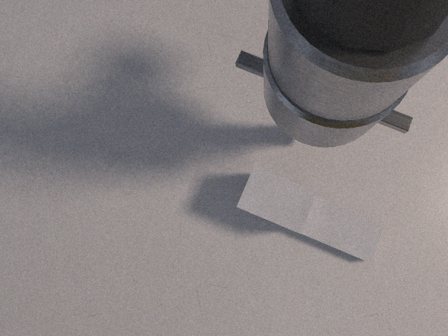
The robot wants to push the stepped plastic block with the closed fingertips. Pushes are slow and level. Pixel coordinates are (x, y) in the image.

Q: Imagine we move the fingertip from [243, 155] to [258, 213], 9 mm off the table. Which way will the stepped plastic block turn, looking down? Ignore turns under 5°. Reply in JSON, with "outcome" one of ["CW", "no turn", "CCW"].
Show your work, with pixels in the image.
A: In the image, it goes mostly down.
The center of mass is at [294, 208].
The push's line passes left of the center of mass.
Pushing down, left of the center of mass, turns it counterclockwise.
Answer: {"outcome": "CCW"}
